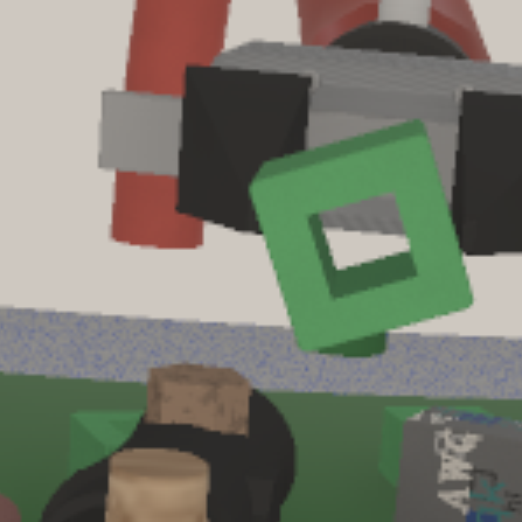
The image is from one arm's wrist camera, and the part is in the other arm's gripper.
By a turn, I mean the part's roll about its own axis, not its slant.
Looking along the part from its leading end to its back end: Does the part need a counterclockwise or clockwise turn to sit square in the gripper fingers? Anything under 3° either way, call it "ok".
clockwise
